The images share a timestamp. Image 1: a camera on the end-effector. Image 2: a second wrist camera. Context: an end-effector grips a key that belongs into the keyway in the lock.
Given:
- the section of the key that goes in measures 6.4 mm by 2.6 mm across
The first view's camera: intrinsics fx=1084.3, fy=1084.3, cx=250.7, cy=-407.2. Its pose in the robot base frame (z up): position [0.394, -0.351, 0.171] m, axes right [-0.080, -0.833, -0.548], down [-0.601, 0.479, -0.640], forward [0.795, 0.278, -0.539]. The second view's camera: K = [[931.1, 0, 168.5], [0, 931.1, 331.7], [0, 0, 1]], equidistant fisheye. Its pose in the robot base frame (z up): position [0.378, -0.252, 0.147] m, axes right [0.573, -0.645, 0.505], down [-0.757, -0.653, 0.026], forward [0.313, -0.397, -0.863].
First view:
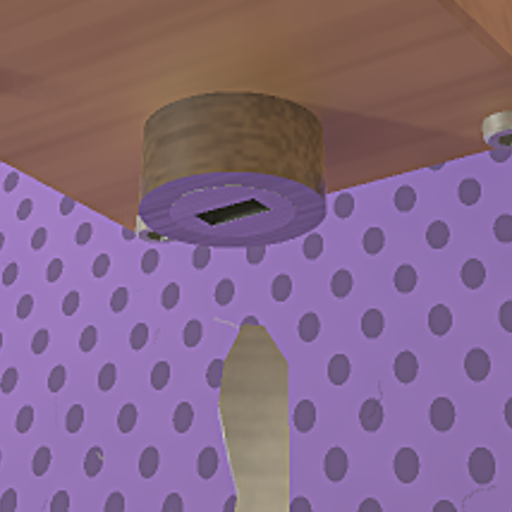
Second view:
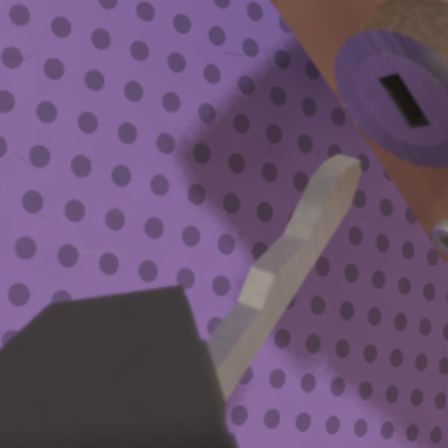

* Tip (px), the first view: [252, 331]
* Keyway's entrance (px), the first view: [232, 212]
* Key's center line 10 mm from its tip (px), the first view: [251, 463]
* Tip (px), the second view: [349, 163]
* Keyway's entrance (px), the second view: [404, 101]
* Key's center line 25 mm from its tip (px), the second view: [234, 337]
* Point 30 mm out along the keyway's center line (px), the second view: [242, 285]
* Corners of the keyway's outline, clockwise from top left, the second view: [377, 78], [398, 72], [431, 124], [410, 128]
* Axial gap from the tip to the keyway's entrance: 9.7 mm
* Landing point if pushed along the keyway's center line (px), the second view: [395, 110]
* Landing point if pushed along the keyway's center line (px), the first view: [251, 216]

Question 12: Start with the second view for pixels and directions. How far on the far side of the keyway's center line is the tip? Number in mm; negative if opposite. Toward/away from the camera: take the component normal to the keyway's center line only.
2.3

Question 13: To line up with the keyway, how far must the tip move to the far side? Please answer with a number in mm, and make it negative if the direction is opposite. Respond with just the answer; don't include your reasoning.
-2.3

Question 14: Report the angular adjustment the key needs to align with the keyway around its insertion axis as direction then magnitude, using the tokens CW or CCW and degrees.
CCW 33

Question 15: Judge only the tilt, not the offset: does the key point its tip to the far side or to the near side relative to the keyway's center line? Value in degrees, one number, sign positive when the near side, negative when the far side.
-5

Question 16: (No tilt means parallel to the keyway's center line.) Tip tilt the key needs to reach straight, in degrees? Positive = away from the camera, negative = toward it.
-5°

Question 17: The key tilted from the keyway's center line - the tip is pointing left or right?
Left

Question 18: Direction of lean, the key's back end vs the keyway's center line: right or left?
Right

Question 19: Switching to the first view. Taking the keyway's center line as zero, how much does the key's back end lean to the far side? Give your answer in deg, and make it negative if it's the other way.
-8
